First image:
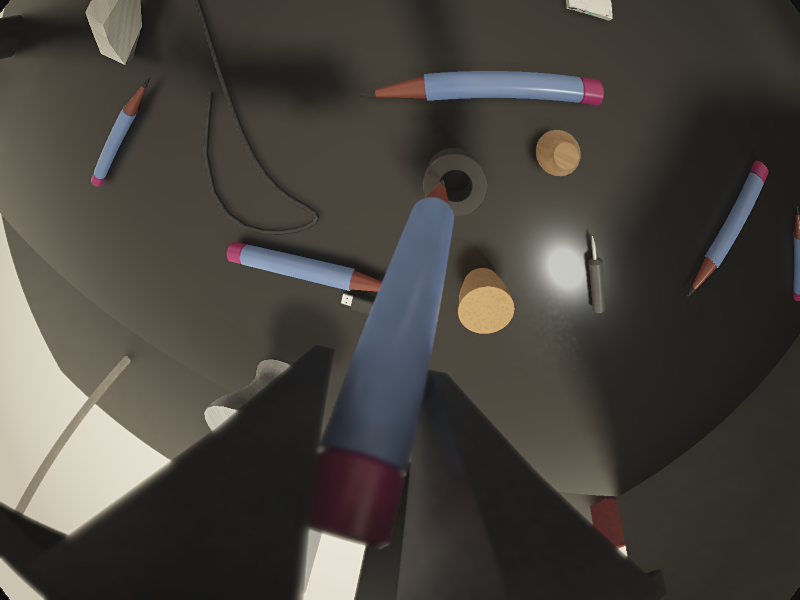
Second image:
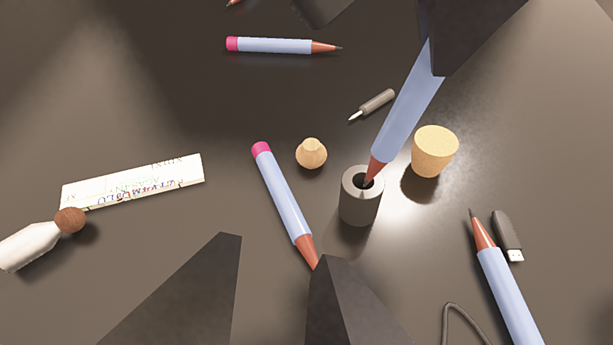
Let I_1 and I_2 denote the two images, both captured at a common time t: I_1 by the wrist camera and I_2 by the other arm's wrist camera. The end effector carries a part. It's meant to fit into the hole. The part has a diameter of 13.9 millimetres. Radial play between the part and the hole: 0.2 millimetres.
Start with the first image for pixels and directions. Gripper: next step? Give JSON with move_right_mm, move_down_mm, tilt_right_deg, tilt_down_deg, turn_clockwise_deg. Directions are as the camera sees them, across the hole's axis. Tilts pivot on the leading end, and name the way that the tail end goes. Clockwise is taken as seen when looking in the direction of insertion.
{"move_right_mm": 5.8, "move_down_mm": 2.1, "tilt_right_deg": 5, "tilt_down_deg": -10, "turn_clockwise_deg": 0}
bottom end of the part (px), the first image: x=442, y=181
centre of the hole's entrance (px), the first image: x=455, y=186
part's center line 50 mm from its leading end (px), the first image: x=424, y=245
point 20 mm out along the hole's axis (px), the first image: x=457, y=196
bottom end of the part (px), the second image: x=364, y=186
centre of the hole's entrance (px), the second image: x=363, y=180
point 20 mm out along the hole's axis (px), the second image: x=367, y=160
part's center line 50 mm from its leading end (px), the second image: x=395, y=131
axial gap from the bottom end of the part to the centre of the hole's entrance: 2.9 mm
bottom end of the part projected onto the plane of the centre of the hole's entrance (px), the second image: x=363, y=188
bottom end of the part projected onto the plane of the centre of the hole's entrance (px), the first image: x=442, y=180
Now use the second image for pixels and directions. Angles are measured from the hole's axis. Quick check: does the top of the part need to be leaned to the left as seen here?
Yes.
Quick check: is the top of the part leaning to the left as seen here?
No.
